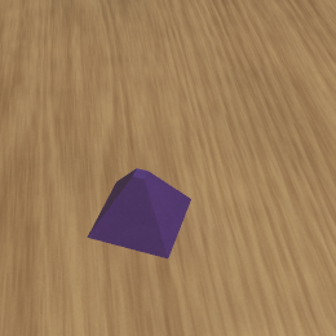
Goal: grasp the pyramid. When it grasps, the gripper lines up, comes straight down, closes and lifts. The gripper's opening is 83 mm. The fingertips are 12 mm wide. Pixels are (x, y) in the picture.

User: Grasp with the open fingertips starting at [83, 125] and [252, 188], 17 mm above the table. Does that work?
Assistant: No
